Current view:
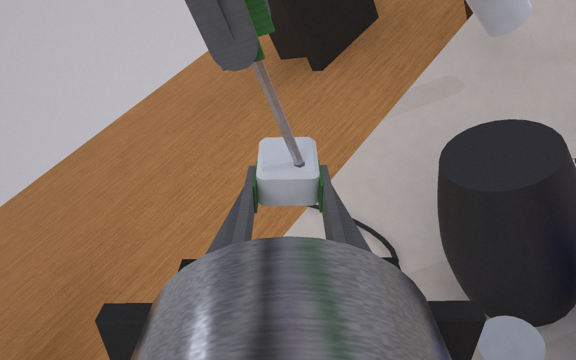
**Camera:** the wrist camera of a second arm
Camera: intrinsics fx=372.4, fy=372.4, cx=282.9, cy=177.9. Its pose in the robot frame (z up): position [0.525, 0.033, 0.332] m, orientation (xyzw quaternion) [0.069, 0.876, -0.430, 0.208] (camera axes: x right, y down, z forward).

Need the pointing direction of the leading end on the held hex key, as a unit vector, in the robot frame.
[0.09, -0.02, -1.00]

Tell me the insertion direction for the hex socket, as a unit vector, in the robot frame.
[0.41, 0.00, -0.91]

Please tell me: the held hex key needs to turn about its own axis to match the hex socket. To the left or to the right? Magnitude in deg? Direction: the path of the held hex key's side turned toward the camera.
Unclear from this view: probably between 29 degrees left and 10 degrees right. I'd look again from closer, or from another side.

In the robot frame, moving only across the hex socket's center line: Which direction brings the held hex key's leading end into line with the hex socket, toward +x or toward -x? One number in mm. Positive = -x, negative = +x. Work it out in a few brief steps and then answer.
Move to the right ≈ 0.2 mm, along [-0.91, -0.02, -0.41]
Move further from the camera ≈ 0.1 mm, along [0.01, -1.00, 0.01]
x: 0.2 × -0.91 + 0.1 × 0.01 = -0.2 mm
So: 0.2

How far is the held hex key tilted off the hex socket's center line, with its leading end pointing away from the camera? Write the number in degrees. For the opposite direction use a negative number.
1

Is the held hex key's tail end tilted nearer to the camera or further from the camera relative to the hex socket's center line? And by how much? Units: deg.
nearer, 1 degree

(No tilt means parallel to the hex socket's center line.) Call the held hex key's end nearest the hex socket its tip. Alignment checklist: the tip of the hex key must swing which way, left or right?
left

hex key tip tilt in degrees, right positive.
19

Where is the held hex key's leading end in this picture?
(299, 162)

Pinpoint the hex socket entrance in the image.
(299, 163)

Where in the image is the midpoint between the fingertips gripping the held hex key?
(250, 49)

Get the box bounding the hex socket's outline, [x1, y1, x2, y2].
[294, 160, 304, 166]

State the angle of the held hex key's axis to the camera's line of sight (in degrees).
56 degrees

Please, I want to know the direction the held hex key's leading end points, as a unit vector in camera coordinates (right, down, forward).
[0.34, 0.74, 0.58]

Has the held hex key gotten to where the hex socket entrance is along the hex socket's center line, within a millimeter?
yes

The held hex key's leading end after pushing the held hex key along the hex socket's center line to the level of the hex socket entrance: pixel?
(299, 163)

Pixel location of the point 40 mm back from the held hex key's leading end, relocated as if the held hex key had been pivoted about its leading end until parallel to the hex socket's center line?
(300, 64)

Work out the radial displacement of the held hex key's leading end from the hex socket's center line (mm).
0.2 mm
